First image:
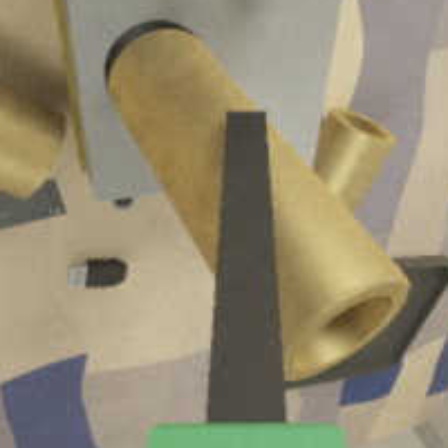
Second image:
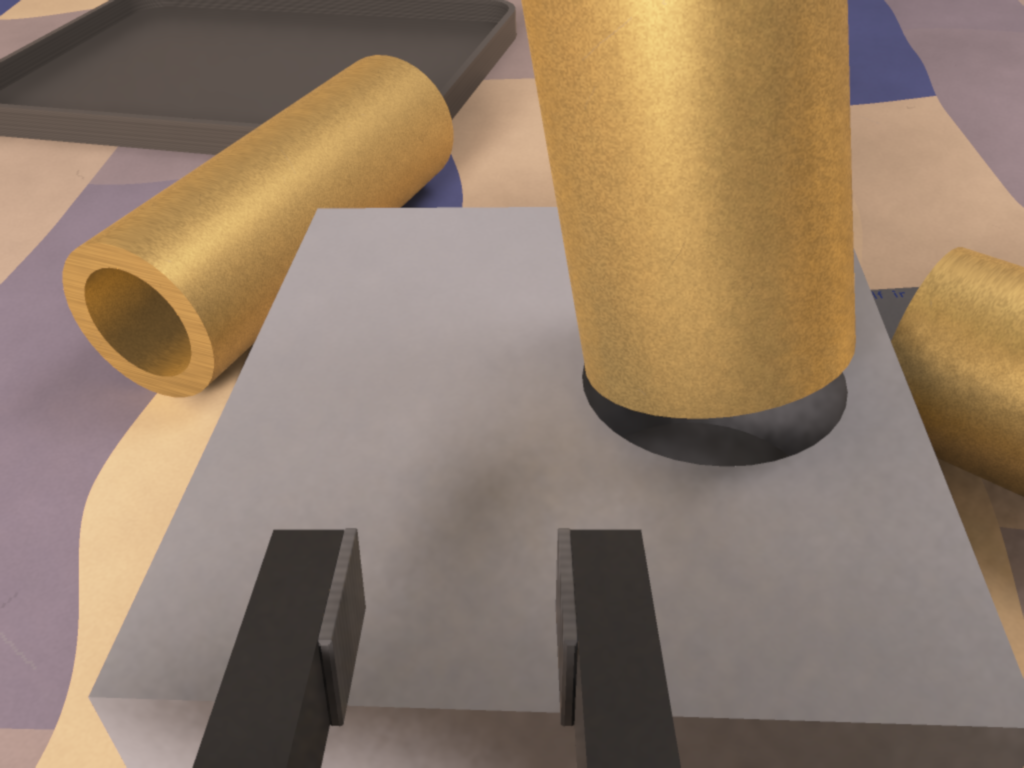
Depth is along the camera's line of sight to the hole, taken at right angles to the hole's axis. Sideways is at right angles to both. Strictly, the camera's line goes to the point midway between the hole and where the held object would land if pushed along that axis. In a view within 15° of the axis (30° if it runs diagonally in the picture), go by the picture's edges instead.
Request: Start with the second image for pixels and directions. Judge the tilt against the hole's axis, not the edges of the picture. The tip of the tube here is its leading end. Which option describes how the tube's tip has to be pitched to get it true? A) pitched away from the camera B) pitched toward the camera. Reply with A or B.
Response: A
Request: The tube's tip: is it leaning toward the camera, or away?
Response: toward
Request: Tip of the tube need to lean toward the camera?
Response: No
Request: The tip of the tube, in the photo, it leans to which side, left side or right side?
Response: right
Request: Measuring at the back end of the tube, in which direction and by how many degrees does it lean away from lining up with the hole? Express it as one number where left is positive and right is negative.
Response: +10°
